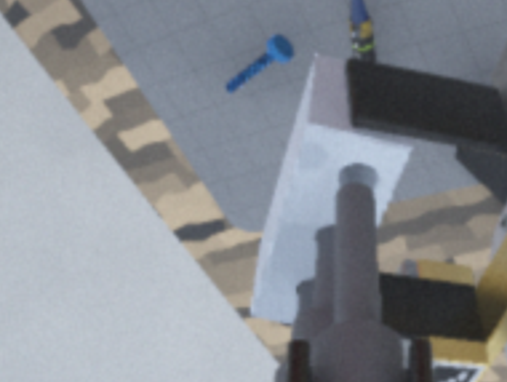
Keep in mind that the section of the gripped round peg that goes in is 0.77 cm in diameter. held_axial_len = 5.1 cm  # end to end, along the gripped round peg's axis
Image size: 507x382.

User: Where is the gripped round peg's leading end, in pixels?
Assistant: [355, 197]
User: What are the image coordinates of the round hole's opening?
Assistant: [357, 179]
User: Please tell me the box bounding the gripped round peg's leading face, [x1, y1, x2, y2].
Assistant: [335, 182, 375, 211]
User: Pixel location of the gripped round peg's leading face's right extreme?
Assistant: [375, 197]
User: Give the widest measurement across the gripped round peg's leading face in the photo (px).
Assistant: 40 px
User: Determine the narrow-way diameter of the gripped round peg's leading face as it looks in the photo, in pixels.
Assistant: 29 px
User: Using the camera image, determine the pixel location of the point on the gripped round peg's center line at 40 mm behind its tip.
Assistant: [358, 369]
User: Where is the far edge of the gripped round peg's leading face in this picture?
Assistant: [354, 211]
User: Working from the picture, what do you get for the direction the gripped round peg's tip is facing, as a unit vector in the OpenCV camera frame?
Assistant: [0.00, -0.80, 0.59]
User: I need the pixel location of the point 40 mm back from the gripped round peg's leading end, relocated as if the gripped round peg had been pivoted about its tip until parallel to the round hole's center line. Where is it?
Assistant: [347, 369]
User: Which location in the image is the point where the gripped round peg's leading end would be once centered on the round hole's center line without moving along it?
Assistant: [356, 215]
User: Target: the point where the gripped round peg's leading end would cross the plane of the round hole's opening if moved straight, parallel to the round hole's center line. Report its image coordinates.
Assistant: [356, 161]
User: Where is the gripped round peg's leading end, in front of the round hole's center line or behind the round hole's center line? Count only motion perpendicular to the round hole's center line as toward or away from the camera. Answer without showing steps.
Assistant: in front
